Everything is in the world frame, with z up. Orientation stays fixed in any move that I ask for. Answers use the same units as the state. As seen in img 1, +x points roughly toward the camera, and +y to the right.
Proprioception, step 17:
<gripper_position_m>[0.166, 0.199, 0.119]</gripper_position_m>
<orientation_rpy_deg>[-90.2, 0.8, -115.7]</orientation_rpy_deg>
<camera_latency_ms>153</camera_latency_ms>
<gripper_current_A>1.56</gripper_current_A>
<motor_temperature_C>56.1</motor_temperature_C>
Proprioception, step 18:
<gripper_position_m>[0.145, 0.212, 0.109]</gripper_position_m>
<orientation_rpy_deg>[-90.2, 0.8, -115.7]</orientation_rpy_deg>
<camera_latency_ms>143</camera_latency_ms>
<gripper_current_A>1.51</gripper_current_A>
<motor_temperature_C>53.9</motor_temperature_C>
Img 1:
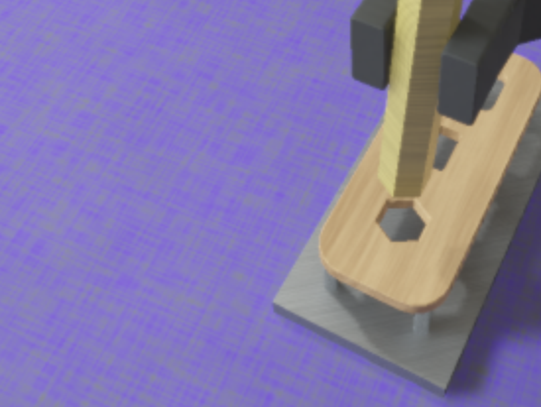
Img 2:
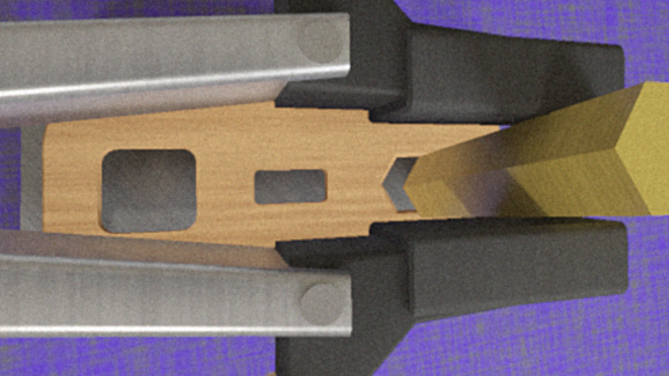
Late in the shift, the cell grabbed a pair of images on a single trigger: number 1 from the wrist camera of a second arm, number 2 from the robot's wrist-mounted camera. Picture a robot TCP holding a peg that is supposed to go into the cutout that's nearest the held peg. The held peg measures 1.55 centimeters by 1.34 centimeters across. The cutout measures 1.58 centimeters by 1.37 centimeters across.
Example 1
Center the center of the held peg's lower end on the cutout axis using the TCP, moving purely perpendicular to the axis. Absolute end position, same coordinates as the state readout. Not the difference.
[0.146, 0.213, 0.109]
